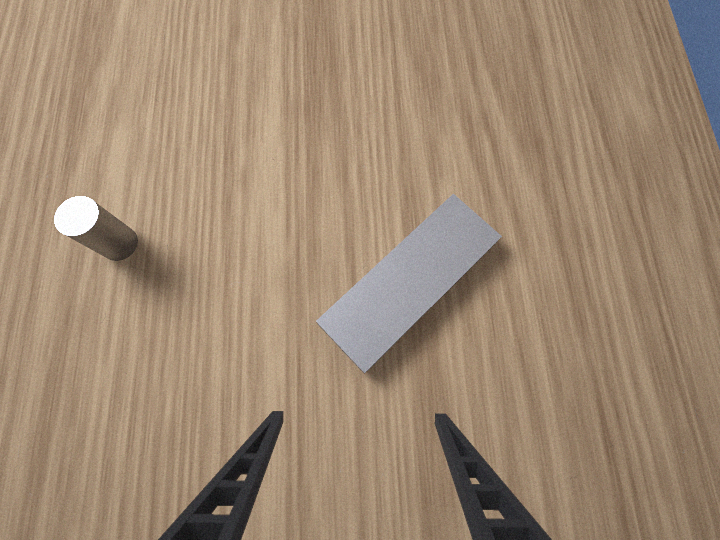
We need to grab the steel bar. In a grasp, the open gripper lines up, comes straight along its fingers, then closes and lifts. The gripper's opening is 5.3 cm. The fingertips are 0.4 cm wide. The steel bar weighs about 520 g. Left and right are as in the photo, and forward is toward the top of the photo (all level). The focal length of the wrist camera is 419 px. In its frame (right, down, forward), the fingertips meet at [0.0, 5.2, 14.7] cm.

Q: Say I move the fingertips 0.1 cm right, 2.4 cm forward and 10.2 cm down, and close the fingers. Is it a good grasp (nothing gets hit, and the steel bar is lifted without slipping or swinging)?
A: No

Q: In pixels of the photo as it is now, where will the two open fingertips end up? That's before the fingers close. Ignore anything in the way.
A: [317, 366] and [405, 367]
